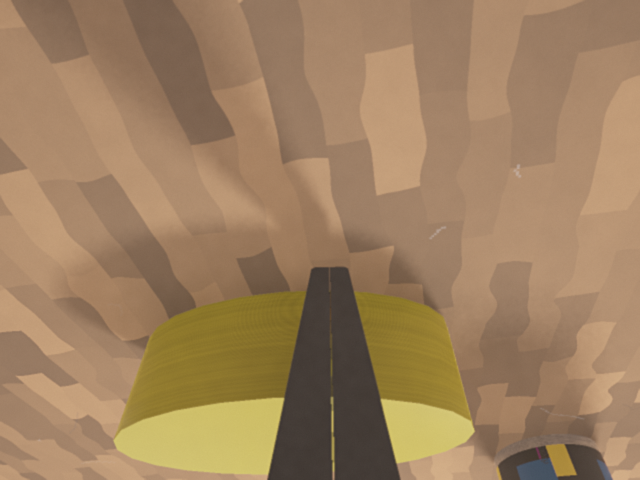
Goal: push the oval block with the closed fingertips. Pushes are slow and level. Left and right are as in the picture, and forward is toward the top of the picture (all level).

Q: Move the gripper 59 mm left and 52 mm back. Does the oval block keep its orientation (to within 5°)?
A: No
